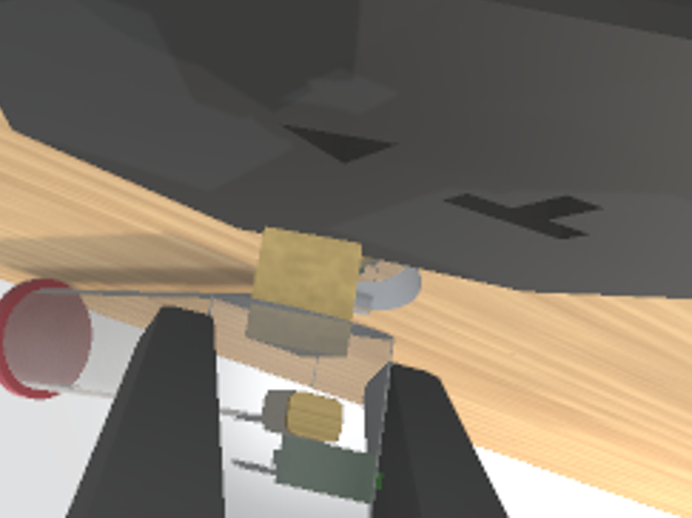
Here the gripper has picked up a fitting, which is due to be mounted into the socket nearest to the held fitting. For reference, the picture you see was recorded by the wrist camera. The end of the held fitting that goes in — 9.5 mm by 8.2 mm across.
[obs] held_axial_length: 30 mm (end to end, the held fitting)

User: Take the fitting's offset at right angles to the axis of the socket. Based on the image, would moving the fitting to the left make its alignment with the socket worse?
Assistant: Yes
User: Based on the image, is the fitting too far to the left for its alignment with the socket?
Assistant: Yes
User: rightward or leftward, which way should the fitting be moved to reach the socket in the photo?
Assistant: rightward
